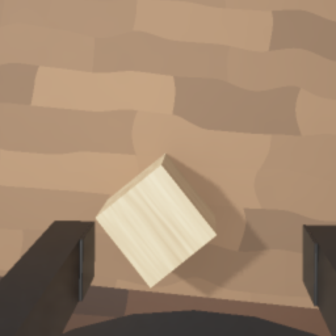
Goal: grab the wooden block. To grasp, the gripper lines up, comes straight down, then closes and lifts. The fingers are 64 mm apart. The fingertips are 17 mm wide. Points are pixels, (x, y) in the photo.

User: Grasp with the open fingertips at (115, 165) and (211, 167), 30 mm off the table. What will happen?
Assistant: It slips out as the fingers close.
